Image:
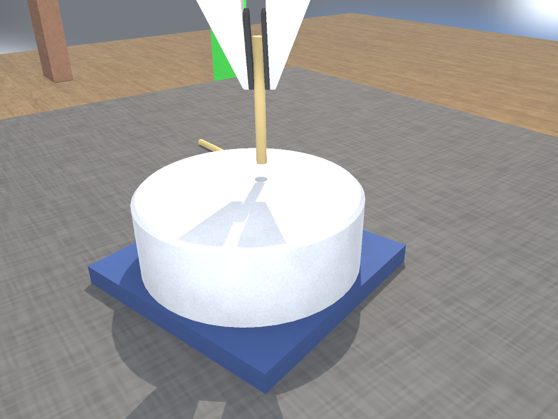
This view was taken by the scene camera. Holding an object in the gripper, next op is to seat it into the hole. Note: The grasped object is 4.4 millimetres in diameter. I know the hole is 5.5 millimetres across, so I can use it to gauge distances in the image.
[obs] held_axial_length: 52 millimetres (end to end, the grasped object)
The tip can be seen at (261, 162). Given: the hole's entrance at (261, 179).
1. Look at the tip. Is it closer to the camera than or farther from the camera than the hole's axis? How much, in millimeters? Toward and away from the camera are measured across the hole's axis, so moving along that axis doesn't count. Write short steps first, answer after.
Tip at (261, 162), hole at (261, 179)
Gap along the axis ≈ 7.9 mm
Pushed straight in, it lands at (262, 179)
Its miss has a component of 0.0 px farther from the camera
Scale that way ≈ 0.95 px/mm
Offset = 0.0 / 0.95 = 0.0 mm
Answer: 0.0 mm

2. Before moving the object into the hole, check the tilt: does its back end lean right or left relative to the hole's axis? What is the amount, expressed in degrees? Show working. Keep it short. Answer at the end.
Tip at (261, 162)
50 mm back along its center line: (258, 41)
If it were straight, that would be at (258, 41)
The difference has a component of 0.1 px left
At about 2.6 px/mm, that's 0.1 / 2.6 = 0.0 mm
Its back end leans asin(0.0 / 50) = 0° that way
Answer: 0°

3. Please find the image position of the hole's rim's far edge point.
(261, 176)

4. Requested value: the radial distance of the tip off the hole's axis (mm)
0.4 mm
